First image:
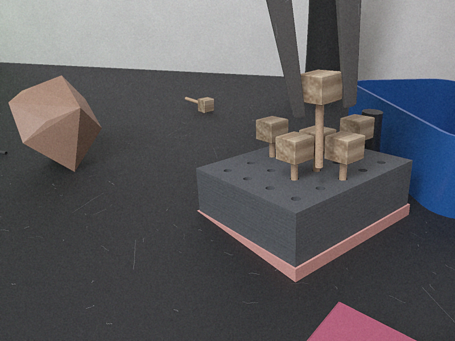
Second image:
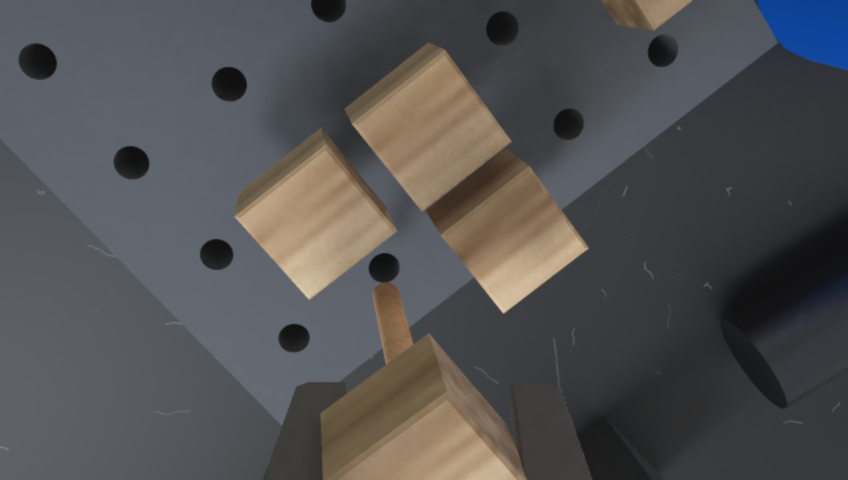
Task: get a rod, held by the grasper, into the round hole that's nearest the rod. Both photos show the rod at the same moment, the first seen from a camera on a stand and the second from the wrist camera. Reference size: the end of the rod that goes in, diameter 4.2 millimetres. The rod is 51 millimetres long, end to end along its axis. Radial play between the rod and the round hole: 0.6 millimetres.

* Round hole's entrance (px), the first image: x=320, y=188
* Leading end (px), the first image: x=319, y=167
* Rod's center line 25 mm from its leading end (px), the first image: x=319, y=123
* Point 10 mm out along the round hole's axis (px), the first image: x=321, y=171
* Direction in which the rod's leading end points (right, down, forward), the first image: [0.08, 0.92, 0.39]
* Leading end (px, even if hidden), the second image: x=385, y=293
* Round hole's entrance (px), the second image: x=384, y=267
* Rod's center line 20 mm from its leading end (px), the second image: x=399, y=350
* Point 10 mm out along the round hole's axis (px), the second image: x=391, y=288
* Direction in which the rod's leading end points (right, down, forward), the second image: [-0.13, -0.33, 0.94]
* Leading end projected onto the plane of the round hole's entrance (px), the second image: x=377, y=268
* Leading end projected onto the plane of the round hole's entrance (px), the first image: x=318, y=188
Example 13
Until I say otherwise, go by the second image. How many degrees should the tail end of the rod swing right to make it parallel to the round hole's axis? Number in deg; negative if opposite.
2
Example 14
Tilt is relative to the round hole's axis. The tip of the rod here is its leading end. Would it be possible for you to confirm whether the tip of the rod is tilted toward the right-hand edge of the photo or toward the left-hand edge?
It is tilted toward the right-hand edge.
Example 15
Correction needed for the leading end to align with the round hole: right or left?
Right
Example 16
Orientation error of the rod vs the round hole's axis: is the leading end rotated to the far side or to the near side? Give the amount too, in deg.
1 degree to the near side
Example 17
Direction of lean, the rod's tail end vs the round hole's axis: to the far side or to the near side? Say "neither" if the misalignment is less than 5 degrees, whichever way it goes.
neither
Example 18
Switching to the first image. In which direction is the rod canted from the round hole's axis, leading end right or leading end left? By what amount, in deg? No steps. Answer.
1 degree right
